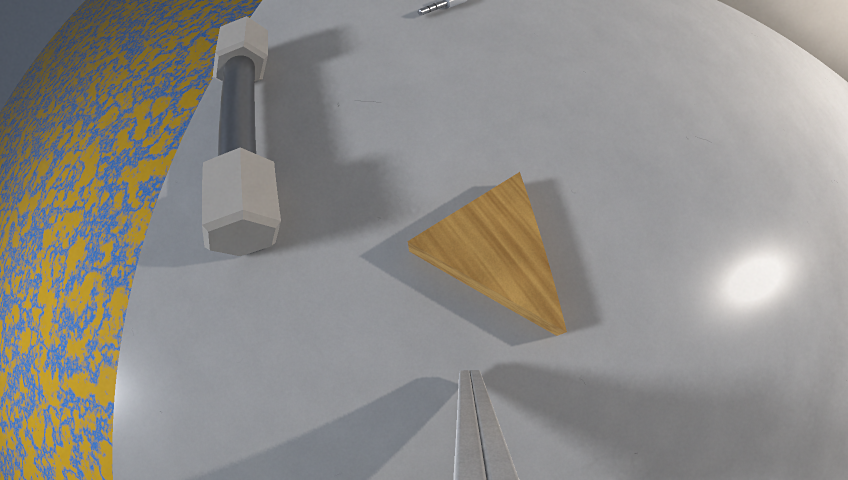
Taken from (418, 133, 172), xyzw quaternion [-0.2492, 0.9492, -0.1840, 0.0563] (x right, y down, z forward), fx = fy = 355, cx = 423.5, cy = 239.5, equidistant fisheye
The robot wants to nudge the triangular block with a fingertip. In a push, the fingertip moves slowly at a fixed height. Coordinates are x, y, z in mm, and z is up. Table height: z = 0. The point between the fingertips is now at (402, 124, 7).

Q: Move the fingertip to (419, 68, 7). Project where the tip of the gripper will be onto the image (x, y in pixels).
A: (491, 257)

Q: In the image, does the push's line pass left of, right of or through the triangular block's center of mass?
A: Through it

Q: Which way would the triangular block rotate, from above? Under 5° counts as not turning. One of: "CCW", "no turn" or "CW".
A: no turn
